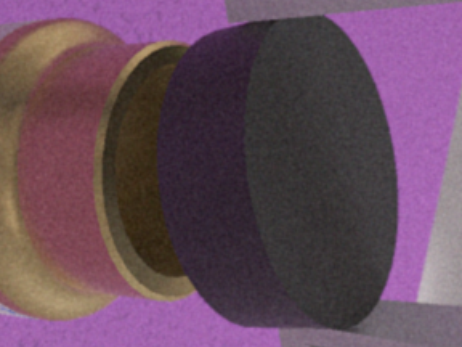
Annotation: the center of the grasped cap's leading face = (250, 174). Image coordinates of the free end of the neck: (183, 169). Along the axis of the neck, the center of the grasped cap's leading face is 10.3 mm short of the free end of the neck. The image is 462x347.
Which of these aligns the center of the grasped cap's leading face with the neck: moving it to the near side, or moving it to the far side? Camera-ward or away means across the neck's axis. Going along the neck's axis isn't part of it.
Near side
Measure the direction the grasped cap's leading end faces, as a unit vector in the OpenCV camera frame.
[-0.79, 0.16, 0.59]
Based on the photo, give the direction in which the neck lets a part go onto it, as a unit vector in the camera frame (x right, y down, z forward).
[-0.82, 0.04, 0.57]
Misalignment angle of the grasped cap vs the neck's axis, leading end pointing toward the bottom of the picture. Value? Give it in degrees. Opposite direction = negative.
6.8
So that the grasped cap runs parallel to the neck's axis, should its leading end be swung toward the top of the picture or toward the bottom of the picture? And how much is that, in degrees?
6.8° up
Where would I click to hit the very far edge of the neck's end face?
(246, 170)
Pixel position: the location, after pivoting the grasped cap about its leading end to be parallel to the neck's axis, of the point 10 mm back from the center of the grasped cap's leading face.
(305, 175)
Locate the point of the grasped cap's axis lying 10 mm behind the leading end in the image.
(303, 168)
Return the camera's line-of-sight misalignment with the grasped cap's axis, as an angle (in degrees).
57.2
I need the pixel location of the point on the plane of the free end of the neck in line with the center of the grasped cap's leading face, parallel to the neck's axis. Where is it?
(198, 173)
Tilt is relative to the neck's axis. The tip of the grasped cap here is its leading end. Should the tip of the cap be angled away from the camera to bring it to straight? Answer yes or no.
no
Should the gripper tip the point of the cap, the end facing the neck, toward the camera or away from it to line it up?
Toward the camera
